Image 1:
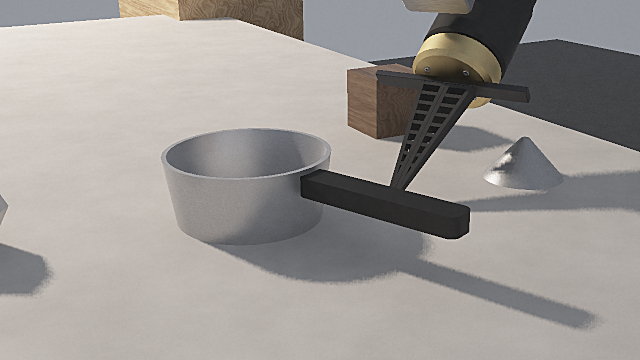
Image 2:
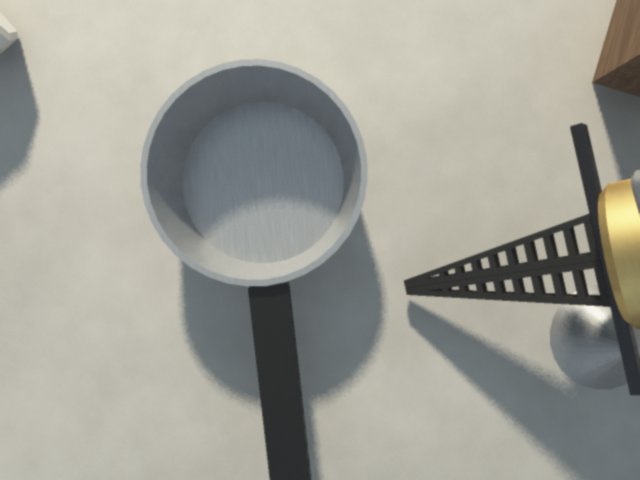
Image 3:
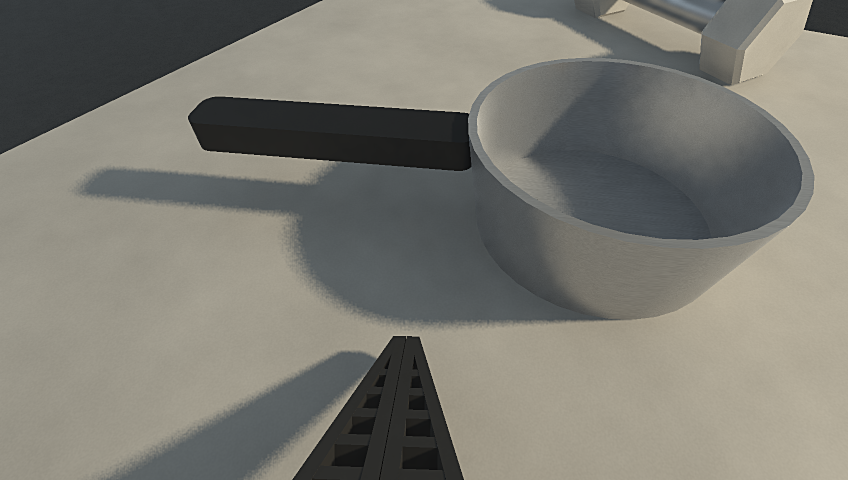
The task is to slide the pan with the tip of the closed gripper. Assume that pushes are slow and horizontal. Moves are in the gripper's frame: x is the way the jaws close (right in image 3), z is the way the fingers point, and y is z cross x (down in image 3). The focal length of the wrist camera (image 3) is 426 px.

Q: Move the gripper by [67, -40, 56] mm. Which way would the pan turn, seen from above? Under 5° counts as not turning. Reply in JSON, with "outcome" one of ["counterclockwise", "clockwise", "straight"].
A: {"outcome": "straight"}

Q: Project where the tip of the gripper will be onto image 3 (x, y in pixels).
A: [565, 208]

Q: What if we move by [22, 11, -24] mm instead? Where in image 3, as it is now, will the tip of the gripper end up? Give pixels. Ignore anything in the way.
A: [474, 415]
